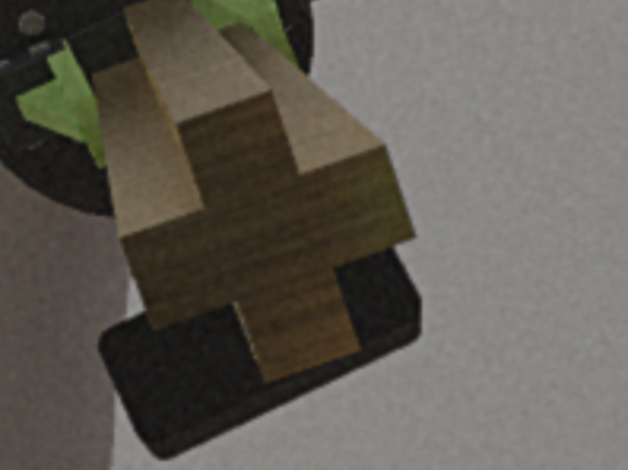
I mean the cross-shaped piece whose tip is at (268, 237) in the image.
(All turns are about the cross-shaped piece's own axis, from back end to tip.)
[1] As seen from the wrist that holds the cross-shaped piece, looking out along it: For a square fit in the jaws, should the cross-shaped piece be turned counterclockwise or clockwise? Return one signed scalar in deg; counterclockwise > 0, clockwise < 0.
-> -5
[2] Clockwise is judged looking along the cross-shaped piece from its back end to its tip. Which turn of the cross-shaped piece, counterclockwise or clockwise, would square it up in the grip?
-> Clockwise
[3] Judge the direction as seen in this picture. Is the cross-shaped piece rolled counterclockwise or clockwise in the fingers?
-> Clockwise
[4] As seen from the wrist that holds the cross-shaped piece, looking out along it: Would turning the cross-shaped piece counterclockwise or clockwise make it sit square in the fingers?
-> Clockwise
